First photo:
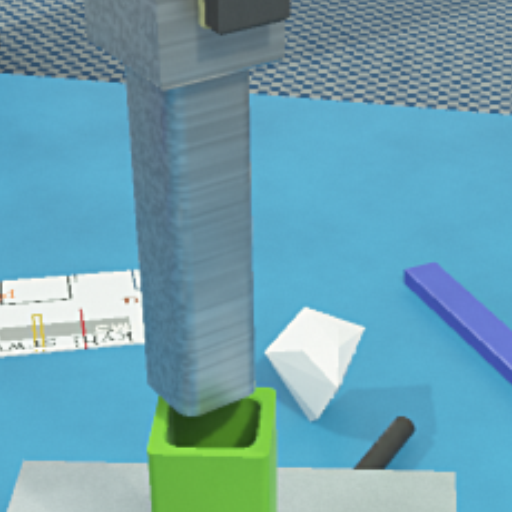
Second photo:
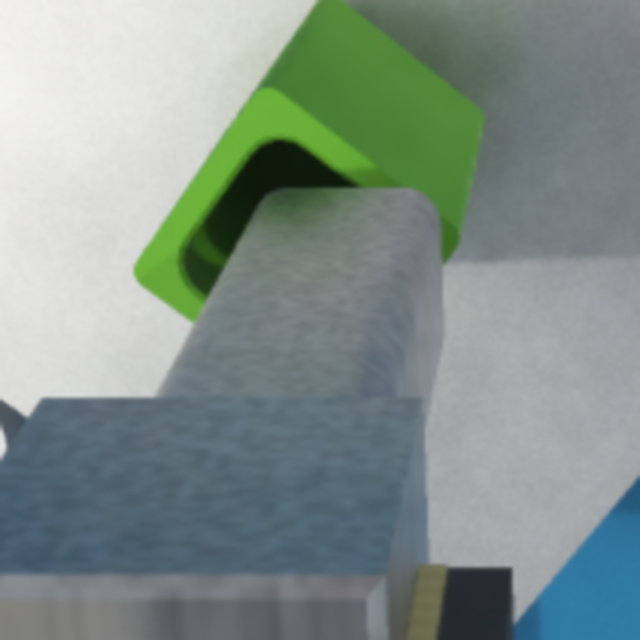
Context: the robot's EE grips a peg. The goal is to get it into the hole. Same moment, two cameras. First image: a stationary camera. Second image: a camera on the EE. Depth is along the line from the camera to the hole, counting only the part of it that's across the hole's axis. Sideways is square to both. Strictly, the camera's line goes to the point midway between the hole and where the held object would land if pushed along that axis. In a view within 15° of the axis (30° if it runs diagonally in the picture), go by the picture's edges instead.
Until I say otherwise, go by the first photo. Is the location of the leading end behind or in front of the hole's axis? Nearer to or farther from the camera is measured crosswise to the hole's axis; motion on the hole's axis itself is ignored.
Behind
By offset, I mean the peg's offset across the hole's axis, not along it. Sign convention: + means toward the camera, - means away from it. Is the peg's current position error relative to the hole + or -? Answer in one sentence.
The error is -.
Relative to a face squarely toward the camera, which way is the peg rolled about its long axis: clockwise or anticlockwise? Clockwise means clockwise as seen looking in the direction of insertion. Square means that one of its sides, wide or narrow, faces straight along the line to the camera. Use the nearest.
Anticlockwise
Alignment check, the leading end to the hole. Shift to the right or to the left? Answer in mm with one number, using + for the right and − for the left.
2.2
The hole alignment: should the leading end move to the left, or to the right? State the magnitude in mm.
Right, 2.2 mm
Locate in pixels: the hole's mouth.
(213, 419)
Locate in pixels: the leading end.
(201, 384)
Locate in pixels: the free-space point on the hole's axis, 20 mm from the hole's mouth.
(210, 340)
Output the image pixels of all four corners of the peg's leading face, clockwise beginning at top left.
(140, 378), (214, 350), (262, 390), (187, 420)
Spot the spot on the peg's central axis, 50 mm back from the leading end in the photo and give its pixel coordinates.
(191, 170)
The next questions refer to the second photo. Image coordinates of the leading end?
(350, 279)
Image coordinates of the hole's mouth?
(295, 255)
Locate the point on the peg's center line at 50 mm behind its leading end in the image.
(289, 451)
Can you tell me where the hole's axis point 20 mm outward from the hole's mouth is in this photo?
(270, 312)
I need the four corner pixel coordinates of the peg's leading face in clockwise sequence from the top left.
(251, 187), (439, 187), (445, 368), (264, 368)
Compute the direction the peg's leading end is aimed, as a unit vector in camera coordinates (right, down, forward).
[0.00, -0.45, 0.89]
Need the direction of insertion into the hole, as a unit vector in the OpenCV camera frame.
[0.00, -0.45, 0.89]
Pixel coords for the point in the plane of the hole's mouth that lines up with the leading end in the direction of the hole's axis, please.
(355, 265)
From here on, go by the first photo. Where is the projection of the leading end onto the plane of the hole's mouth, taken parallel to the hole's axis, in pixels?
(202, 404)
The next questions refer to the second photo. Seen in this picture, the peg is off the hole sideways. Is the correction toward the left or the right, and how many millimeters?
Toward the left, 5.9 mm
